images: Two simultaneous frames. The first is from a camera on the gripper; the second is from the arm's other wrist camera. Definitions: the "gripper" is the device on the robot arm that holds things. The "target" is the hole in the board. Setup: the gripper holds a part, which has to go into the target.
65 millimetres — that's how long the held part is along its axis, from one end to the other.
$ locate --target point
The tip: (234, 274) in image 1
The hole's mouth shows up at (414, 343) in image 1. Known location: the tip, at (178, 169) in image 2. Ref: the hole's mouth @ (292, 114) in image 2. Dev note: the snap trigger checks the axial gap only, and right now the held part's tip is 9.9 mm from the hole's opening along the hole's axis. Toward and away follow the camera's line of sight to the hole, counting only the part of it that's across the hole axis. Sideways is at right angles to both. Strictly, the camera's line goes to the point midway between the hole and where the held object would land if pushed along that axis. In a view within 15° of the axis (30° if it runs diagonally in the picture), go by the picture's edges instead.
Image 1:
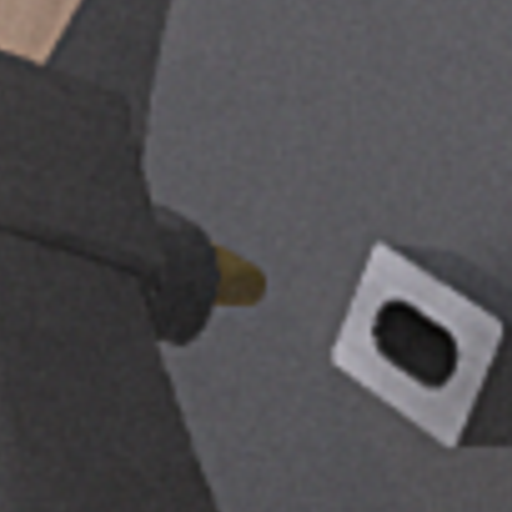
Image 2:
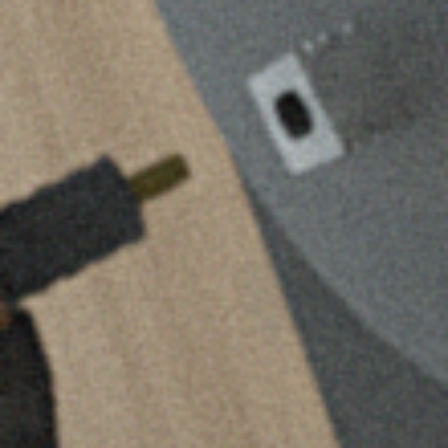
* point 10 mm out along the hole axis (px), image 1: (318, 337)
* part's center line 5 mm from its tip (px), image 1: (184, 273)
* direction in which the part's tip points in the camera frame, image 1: [0.83, 0.04, 0.56]
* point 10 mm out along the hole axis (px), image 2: (204, 155)
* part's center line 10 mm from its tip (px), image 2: (93, 212)
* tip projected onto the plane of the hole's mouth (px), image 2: (260, 131)
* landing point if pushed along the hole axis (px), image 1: (329, 282)

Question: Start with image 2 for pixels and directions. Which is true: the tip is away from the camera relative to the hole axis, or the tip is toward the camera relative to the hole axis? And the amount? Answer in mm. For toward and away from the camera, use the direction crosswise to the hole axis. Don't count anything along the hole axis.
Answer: 9.9 mm away

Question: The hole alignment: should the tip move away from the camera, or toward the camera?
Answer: toward

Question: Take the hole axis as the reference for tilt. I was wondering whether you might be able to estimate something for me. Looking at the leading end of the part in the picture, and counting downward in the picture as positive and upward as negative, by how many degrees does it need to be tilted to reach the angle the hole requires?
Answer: +2.0°

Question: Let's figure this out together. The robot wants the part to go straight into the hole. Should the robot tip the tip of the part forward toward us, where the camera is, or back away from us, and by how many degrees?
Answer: Forward toward us, 2.6 degrees.

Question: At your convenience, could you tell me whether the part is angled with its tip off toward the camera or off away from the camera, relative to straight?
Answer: Away
